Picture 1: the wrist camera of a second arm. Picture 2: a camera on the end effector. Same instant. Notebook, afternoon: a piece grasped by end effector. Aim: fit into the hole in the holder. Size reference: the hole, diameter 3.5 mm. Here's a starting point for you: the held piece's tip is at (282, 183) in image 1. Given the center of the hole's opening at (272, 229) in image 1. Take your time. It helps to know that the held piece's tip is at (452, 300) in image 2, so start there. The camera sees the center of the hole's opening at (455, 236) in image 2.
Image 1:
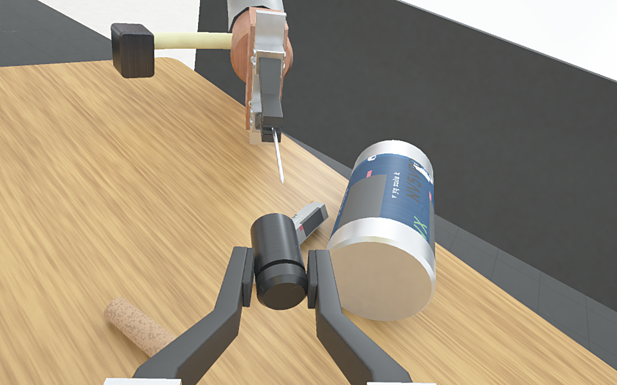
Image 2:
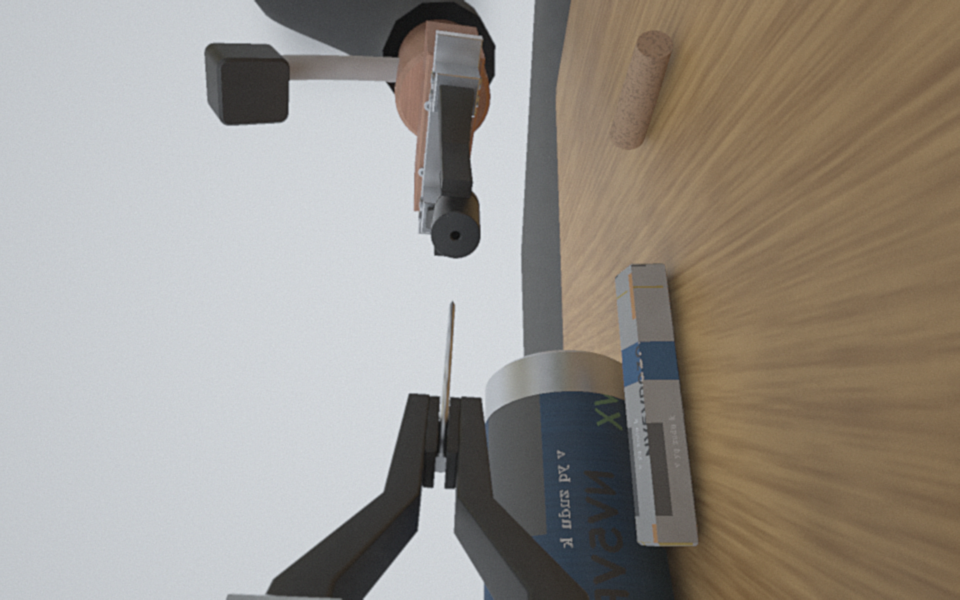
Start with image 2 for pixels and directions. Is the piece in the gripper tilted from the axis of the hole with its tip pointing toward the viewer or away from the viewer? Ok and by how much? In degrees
Toward, 2 degrees
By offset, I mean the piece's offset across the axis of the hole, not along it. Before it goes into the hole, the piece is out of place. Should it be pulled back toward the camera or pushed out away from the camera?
Pulled back
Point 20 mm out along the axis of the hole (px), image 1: (267, 200)
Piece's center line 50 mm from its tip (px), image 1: (274, 134)
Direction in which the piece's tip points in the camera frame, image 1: [0.15, 0.59, -0.79]
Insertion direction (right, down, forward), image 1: [0.19, 0.59, -0.79]
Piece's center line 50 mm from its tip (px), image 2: (445, 402)
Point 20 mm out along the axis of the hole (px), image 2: (454, 258)
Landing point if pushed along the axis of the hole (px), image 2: (455, 258)
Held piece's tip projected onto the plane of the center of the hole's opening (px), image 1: (293, 229)
